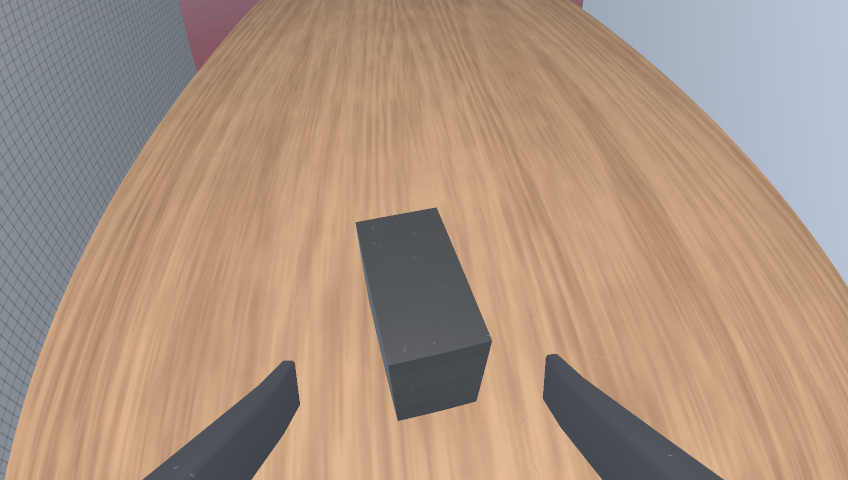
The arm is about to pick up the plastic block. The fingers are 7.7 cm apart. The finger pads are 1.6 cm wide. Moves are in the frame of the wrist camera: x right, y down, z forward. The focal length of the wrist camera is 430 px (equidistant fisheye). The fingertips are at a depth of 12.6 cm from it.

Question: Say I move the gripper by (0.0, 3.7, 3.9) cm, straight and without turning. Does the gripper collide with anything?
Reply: No
